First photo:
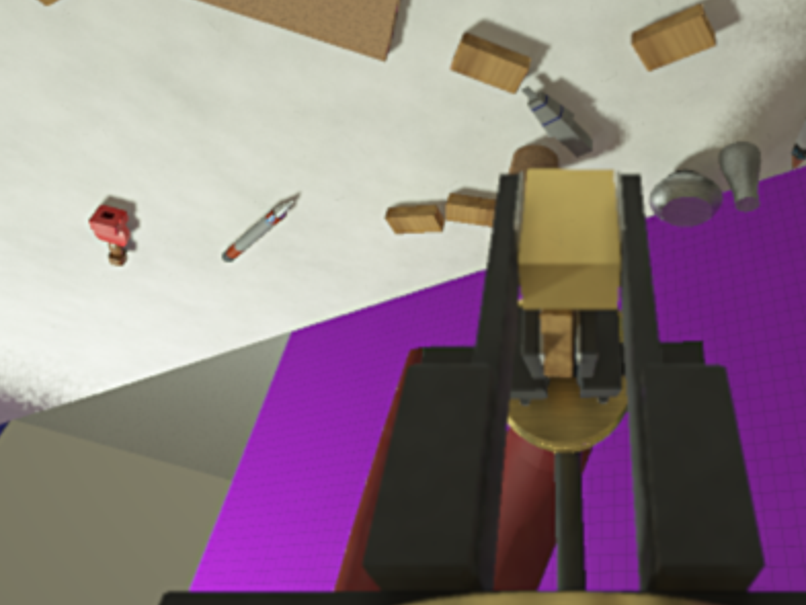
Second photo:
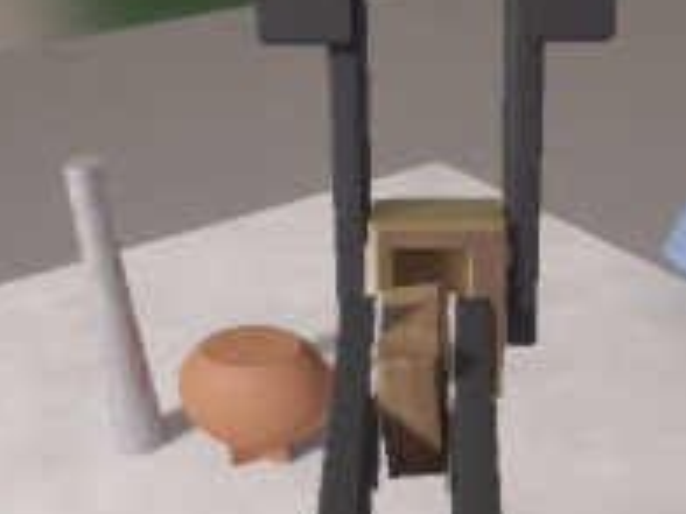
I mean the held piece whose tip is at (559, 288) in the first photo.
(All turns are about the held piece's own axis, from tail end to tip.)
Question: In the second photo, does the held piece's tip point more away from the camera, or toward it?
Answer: Away

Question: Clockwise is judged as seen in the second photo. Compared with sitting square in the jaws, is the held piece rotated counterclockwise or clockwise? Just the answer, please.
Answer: Counterclockwise

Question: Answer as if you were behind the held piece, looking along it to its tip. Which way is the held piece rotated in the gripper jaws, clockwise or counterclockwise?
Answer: Counterclockwise

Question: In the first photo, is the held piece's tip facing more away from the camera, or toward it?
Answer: Toward
